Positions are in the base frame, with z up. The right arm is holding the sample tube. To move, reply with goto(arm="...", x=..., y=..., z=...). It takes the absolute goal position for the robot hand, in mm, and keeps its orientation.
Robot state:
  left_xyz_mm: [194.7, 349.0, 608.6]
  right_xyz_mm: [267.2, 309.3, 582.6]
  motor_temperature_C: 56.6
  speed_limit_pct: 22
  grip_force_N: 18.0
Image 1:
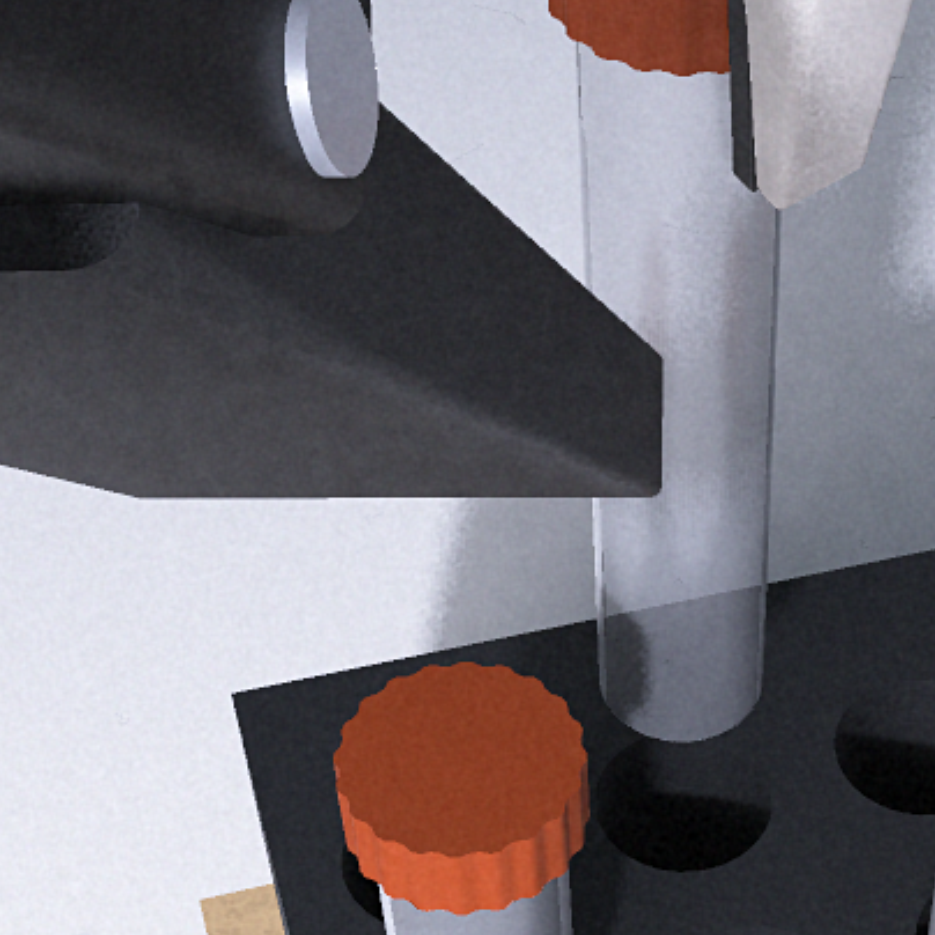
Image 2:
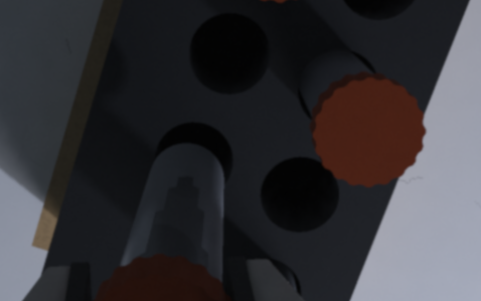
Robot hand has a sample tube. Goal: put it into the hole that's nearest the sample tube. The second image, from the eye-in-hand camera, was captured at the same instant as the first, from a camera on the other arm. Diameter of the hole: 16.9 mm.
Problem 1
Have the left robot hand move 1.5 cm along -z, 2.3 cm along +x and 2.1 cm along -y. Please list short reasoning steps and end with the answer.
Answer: Now at [194.7, 349.0, 608.6]
Move by [23.0, -21.0, -15.0]
x: 194.7 + 23.0 = 217.7
y: 349.0 - 21.0 = 328.0
z: 608.6 - 15.0 = 593.6
=> goto(arm="left", x=217.7, y=328.0, z=593.6)
